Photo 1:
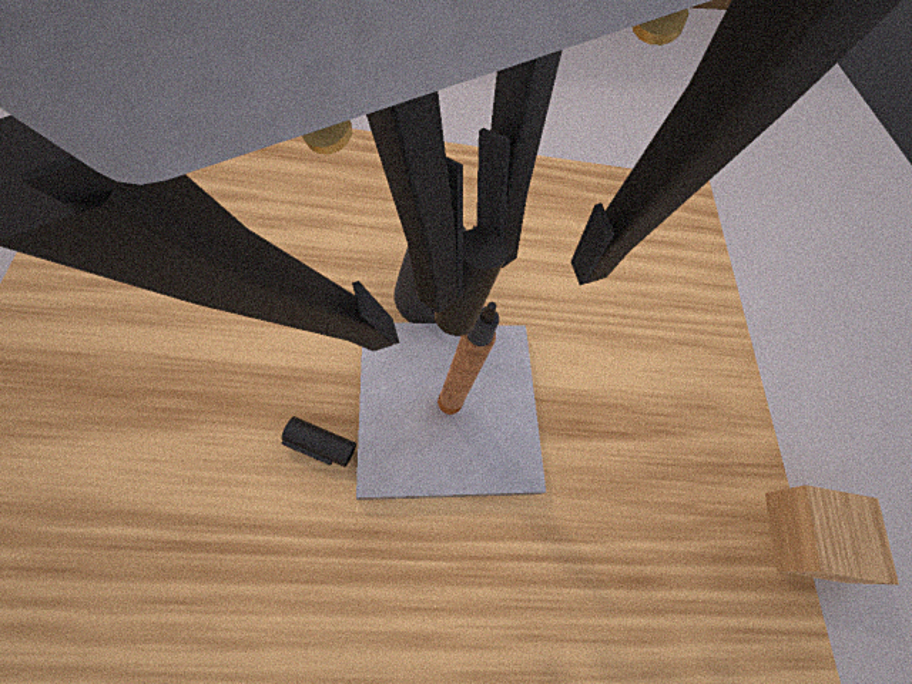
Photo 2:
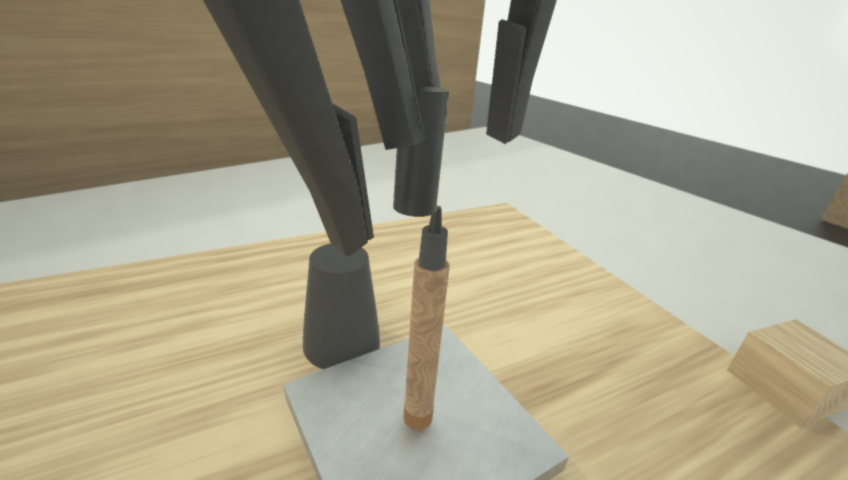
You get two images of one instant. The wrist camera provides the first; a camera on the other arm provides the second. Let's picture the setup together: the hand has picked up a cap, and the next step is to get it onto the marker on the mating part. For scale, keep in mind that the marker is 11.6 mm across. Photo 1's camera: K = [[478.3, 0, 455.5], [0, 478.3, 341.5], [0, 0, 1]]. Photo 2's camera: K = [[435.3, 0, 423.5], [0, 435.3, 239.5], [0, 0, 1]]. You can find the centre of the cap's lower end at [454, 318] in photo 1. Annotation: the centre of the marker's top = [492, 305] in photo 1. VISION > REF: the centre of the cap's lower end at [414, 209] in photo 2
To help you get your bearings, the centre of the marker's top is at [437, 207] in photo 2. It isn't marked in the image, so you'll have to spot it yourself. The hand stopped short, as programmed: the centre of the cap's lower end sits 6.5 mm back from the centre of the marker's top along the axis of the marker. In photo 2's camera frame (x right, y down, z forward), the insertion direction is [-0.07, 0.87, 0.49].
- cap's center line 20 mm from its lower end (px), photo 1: [467, 286]
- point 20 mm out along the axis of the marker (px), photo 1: [504, 277]
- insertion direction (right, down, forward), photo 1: [-0.15, 0.42, 0.89]
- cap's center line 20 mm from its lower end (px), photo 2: [419, 151]
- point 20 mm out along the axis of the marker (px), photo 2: [441, 157]
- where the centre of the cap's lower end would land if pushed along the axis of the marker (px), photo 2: [413, 225]
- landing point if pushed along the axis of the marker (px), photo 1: [452, 326]
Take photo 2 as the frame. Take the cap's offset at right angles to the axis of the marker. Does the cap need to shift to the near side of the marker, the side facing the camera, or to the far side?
far
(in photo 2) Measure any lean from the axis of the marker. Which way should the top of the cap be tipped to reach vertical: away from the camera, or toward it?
toward
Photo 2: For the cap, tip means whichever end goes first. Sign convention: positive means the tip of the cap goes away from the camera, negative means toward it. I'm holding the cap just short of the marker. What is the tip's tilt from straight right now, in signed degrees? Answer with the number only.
-5
